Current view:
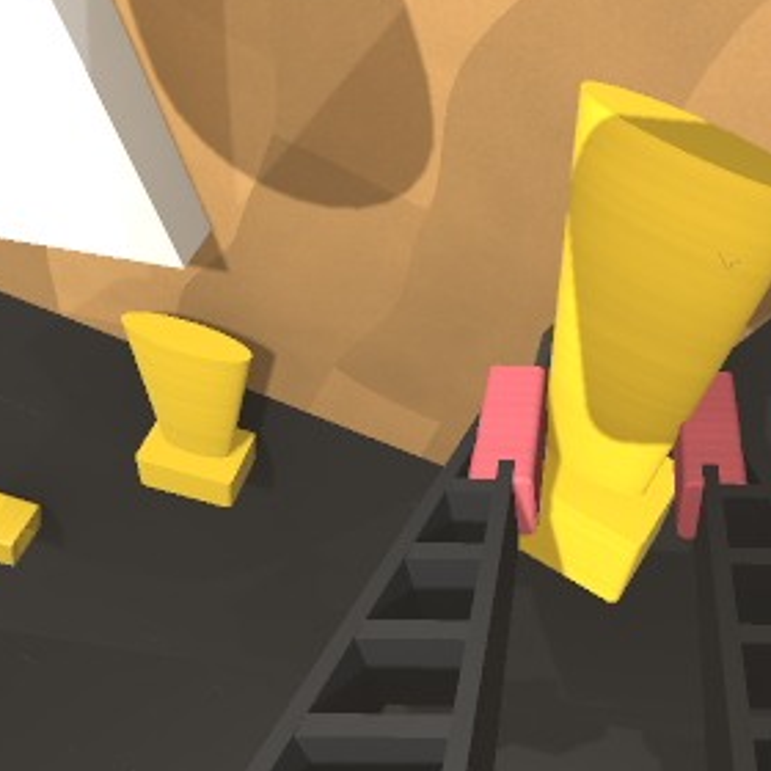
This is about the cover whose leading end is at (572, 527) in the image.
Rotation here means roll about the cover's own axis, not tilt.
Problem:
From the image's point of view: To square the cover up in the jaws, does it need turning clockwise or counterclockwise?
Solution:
counterclockwise
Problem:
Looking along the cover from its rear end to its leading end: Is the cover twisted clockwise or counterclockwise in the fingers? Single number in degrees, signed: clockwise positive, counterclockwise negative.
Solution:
27
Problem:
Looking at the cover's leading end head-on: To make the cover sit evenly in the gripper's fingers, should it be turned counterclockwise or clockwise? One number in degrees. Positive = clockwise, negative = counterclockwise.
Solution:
27
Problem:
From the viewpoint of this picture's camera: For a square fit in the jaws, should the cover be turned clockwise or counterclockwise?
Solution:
counterclockwise
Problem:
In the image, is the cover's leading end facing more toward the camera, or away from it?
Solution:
away
